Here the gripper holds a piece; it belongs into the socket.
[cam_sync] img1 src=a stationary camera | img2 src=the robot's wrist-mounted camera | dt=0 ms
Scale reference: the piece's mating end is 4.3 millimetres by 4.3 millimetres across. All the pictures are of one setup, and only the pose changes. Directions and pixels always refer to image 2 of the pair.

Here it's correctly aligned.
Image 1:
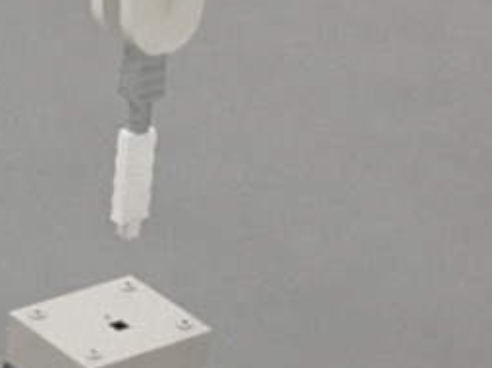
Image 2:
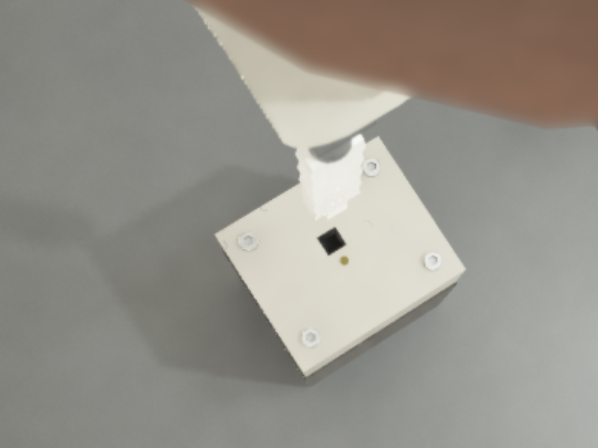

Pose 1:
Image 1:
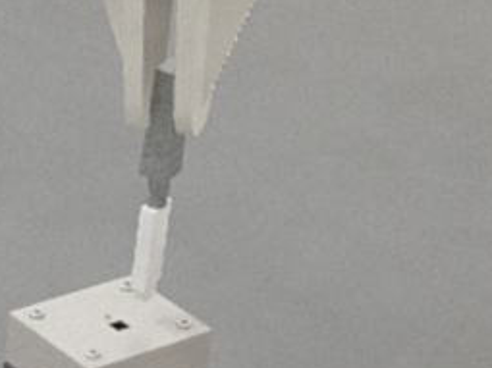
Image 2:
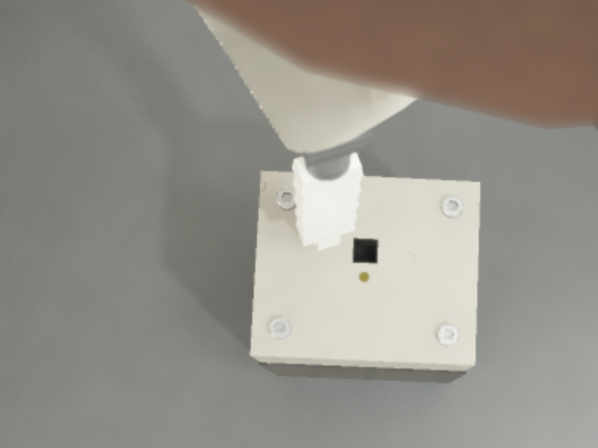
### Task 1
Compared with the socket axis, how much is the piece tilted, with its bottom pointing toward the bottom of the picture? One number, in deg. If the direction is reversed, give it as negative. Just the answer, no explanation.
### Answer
+6
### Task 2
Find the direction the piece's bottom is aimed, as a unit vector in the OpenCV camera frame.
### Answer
[-0.10, 0.20, 0.97]
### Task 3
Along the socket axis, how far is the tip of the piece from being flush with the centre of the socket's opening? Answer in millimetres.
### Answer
7 mm
